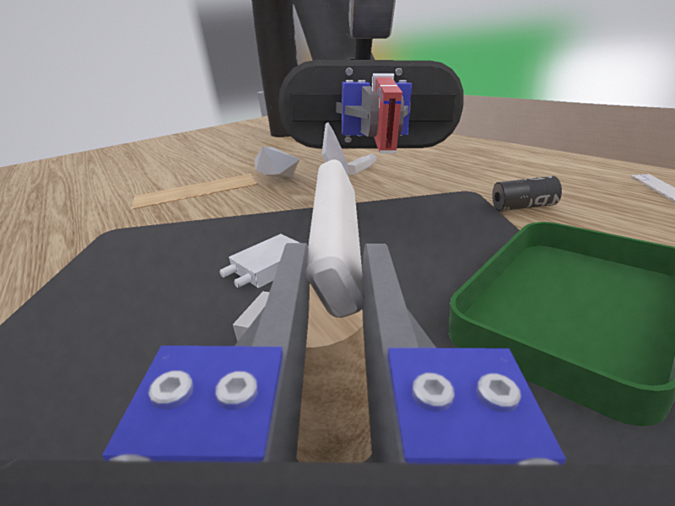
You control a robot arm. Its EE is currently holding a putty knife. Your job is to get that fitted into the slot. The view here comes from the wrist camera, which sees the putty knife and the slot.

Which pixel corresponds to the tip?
(337, 140)
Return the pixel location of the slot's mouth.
(390, 124)
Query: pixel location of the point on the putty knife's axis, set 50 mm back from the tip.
(336, 172)
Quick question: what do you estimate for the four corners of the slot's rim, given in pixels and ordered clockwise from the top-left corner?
(389, 98), (395, 98), (391, 148), (385, 148)
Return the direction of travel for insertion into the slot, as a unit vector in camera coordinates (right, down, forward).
[-0.03, -0.57, 0.82]
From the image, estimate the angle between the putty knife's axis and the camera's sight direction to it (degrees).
15 degrees
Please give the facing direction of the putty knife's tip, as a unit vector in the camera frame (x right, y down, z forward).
[0.00, -0.52, 0.86]
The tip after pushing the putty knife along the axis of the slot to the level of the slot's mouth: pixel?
(337, 140)
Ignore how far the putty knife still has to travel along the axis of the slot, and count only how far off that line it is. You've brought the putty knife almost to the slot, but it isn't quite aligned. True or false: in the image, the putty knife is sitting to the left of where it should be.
True
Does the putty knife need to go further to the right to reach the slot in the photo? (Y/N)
Y
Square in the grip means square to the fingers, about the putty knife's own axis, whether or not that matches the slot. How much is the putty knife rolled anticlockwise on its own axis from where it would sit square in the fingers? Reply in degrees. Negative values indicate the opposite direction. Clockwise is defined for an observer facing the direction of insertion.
25
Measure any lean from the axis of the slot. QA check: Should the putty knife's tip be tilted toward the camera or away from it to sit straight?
The tip should be tilted 4° toward the camera.
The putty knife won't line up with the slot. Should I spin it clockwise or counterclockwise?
Spin it 25° clockwise.
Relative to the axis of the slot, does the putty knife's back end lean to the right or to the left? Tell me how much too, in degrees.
Left, 1 degree
